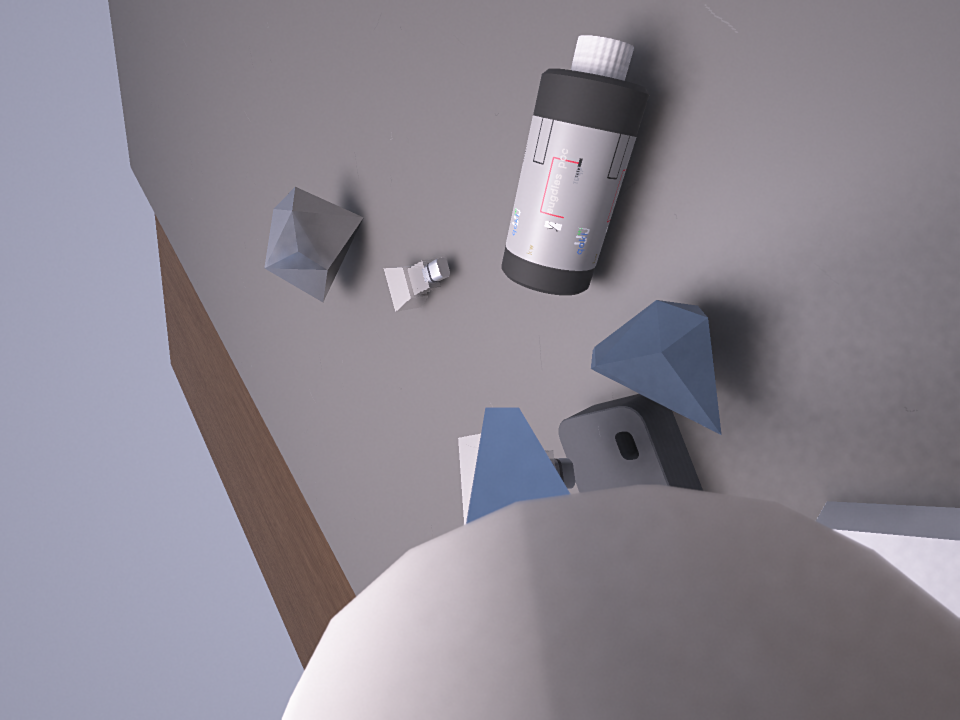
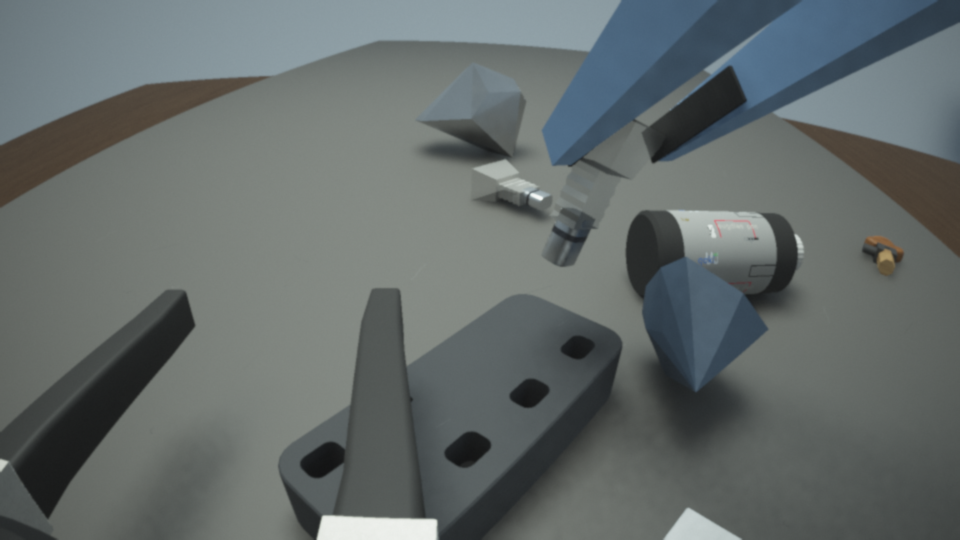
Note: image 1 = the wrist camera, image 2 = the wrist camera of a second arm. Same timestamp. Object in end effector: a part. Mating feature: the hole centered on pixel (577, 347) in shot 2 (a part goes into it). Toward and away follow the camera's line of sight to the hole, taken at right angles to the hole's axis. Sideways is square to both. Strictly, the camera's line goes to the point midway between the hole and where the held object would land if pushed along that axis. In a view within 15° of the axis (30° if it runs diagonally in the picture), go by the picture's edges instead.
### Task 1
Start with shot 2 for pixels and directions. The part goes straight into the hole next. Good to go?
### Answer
No. Swing the part's tail end 16.7° left and 12.5° toward the camera, pivoting on its tip. Turn it 2.2° counterclockwise, as seen from its tail end. Shift the part 11.1 mm right and 5.2 mm toward the camera. Then guide it straight in.

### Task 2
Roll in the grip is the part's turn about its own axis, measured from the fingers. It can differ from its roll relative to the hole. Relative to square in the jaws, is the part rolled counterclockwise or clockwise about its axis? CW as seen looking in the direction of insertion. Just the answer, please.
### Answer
counterclockwise
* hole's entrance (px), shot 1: (626, 445)
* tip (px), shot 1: (565, 473)
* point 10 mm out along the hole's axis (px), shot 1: (614, 453)
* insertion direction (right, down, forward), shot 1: [0.73, -0.22, 0.65]
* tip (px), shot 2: (557, 259)
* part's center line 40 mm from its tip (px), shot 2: (609, 145)
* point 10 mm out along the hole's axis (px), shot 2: (582, 323)
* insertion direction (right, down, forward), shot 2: [-0.04, 0.86, 0.51]
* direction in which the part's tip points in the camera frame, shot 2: [-0.36, 0.86, 0.35]
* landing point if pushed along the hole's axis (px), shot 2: (547, 333)
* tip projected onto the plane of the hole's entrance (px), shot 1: (604, 449)
